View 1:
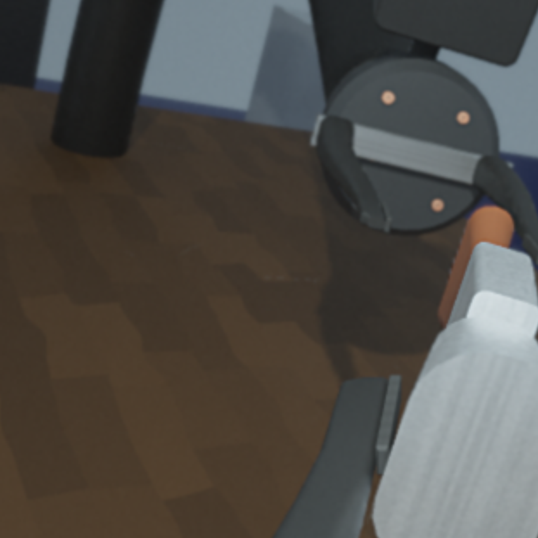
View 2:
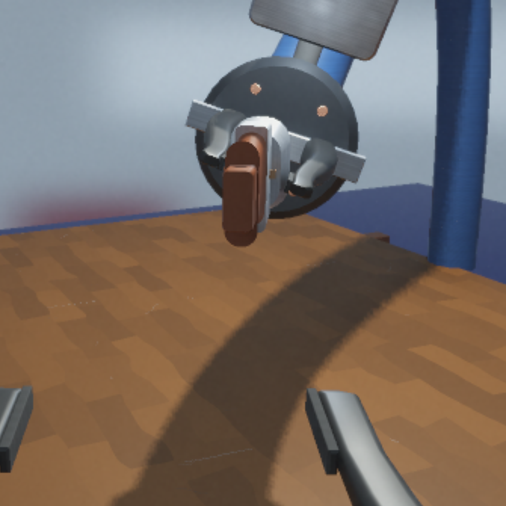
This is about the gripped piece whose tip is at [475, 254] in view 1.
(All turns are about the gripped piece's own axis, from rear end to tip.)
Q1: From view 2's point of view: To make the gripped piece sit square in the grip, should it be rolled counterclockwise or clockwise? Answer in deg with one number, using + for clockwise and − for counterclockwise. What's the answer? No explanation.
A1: +17.4
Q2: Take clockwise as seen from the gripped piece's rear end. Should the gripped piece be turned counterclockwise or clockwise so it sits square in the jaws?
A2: Counterclockwise
